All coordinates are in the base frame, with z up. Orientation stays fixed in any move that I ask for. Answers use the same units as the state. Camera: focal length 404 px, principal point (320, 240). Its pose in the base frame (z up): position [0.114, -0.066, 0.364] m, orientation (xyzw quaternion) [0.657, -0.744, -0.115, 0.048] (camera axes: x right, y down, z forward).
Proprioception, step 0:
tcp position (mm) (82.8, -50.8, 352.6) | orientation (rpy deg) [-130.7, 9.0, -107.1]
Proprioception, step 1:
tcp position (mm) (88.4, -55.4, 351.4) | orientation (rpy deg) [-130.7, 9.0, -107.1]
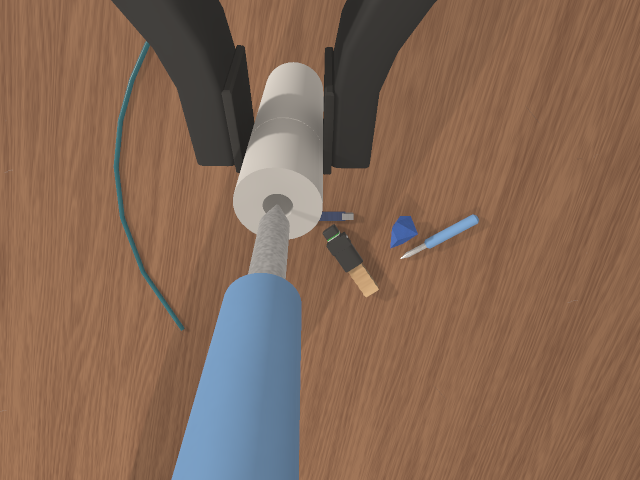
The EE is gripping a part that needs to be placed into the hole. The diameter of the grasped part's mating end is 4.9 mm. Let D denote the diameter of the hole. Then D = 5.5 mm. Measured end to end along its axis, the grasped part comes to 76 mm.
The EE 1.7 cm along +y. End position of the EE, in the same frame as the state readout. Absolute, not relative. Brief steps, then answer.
Now at (88.4, -55.4, 351.4)
Move by (0.0, 17.0, 0.0)
x: 88.4 + 0.0 = 88.4
y: -55.4 + 17.0 = -38.4
z: 351.4 + 0.0 = 351.4
Answer: (88.4, -38.4, 351.4)

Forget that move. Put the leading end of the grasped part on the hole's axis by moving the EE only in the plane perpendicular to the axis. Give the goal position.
(88.2, -55.5, 351.3)

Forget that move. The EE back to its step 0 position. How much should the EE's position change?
(-5.6, 4.6, 1.2)
